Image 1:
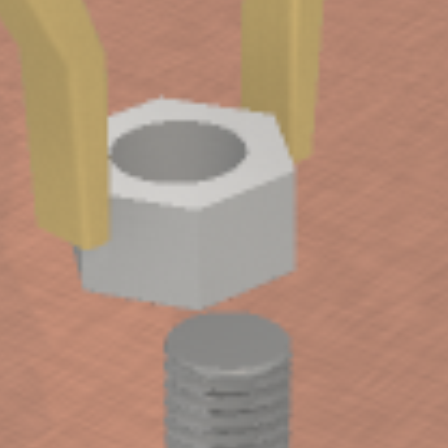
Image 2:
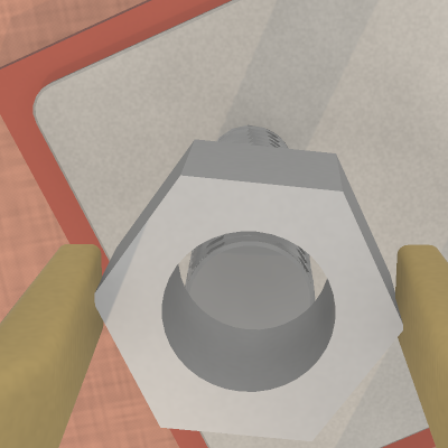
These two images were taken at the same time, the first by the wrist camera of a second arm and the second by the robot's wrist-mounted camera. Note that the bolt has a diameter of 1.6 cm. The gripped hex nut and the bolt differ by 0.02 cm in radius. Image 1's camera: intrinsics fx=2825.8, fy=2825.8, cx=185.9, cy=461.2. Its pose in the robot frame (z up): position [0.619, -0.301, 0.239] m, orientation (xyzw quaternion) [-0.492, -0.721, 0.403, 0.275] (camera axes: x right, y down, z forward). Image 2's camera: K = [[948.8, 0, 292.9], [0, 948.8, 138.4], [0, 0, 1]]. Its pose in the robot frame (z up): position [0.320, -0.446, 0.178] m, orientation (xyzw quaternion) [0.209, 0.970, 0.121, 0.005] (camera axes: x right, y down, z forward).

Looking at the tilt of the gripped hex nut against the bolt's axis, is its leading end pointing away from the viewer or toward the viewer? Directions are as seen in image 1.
Away
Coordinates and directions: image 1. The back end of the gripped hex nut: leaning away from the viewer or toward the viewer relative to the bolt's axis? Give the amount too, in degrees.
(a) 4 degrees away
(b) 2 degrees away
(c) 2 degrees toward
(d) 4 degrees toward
c
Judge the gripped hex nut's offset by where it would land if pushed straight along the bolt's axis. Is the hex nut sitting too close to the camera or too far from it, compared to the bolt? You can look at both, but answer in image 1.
Too far
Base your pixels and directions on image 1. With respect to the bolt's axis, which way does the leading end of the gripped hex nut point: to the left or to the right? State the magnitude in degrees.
Right, 1 degree
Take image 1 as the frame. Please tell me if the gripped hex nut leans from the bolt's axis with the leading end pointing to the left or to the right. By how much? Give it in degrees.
Right, 1 degree
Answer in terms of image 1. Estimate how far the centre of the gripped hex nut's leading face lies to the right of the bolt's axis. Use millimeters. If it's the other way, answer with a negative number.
-5.8
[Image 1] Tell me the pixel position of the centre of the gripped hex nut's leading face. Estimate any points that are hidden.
(180, 252)
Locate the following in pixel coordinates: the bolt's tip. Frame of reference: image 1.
(228, 340)
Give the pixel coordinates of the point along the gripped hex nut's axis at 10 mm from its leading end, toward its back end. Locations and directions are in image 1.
(178, 178)
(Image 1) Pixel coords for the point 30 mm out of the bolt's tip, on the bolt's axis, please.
(230, 112)
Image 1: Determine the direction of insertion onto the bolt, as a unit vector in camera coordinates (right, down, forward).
[0.00, 0.85, 0.52]
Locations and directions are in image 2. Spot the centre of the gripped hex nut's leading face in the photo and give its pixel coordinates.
(254, 260)
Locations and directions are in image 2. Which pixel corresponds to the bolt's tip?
(249, 303)
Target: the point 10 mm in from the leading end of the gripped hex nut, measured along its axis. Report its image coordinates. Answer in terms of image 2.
(250, 297)
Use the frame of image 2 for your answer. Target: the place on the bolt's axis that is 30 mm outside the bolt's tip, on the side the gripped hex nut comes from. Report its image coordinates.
(248, 441)
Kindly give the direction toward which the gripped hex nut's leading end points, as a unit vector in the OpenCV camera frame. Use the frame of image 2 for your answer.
[0.00, -0.24, 0.97]
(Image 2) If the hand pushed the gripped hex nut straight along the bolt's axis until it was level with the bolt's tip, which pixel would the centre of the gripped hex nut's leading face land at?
(253, 233)
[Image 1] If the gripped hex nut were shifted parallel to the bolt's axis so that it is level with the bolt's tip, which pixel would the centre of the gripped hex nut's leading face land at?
(180, 313)
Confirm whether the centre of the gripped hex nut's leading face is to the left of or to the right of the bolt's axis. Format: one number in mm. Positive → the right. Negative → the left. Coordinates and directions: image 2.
0.5
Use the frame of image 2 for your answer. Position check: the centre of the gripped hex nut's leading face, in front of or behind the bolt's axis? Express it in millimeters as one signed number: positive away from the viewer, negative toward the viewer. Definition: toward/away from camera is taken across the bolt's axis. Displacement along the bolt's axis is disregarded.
-8.7
